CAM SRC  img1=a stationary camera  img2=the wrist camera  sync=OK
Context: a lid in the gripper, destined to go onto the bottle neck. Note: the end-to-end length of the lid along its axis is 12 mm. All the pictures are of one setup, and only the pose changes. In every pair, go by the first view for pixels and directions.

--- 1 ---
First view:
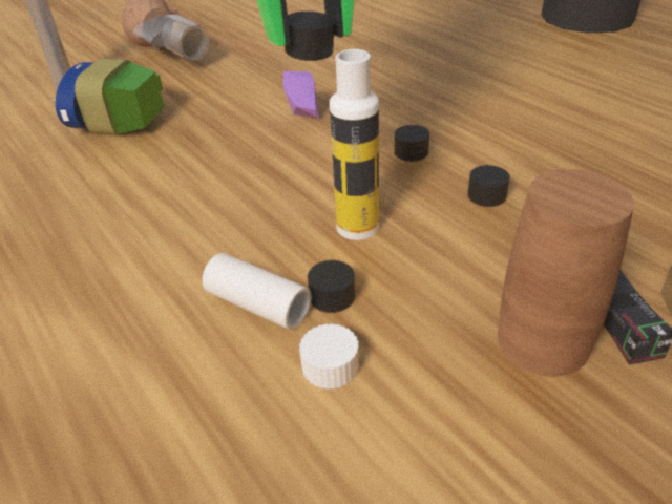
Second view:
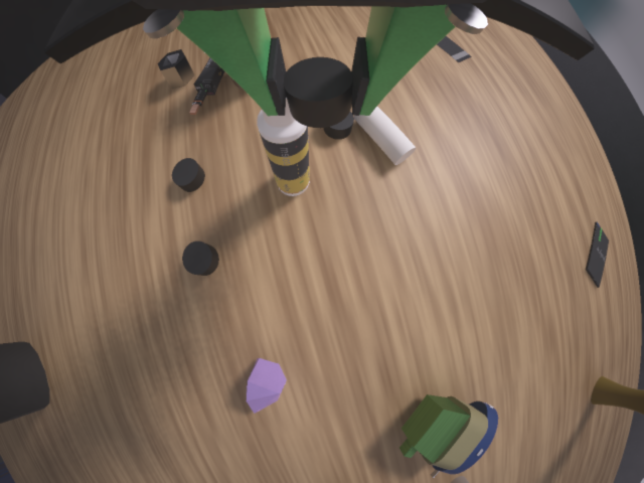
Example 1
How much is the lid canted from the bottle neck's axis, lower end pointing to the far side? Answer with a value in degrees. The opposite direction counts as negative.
+0.9
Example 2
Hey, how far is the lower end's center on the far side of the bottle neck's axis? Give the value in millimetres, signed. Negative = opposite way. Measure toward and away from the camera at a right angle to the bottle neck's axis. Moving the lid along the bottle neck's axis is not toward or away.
+4.2
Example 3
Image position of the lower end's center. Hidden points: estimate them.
[308, 51]
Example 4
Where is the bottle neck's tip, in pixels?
[352, 55]
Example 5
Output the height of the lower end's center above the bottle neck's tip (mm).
1.3 mm

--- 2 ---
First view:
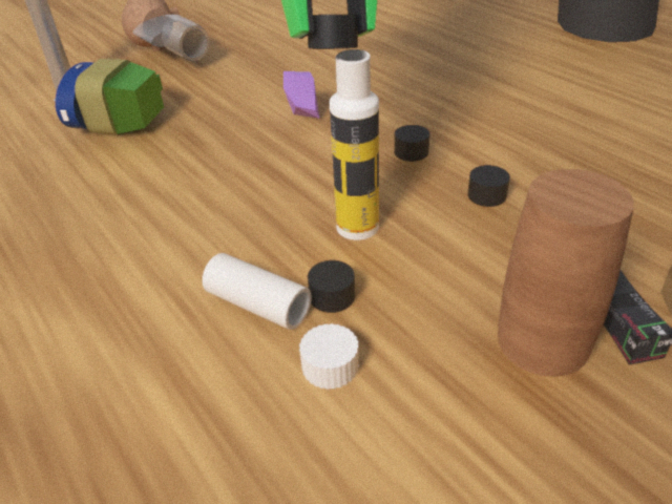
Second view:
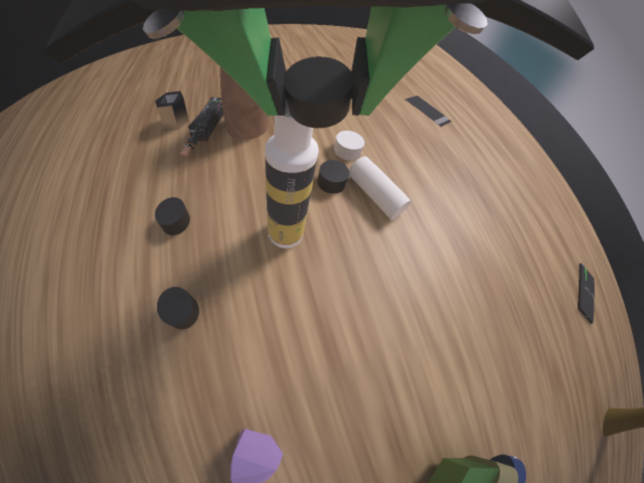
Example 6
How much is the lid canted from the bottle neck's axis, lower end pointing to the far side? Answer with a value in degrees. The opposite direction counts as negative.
-19.8
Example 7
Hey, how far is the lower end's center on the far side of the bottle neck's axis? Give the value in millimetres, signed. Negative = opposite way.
+0.1
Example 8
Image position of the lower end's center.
[332, 48]
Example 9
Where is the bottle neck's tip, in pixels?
[352, 55]
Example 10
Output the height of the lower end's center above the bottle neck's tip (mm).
3.4 mm

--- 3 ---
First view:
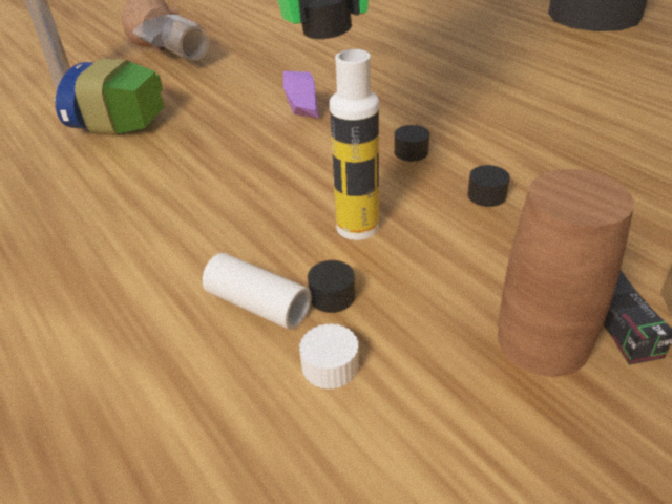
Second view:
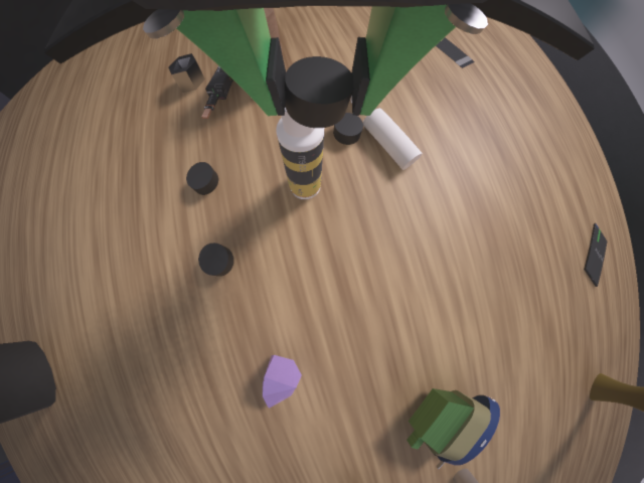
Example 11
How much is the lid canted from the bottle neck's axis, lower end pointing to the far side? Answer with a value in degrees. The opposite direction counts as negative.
+1.5
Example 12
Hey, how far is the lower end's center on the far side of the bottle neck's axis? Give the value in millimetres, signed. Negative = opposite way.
+6.5
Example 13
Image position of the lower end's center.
[327, 29]
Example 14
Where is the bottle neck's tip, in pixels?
[352, 55]
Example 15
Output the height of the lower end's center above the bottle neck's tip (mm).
8.7 mm
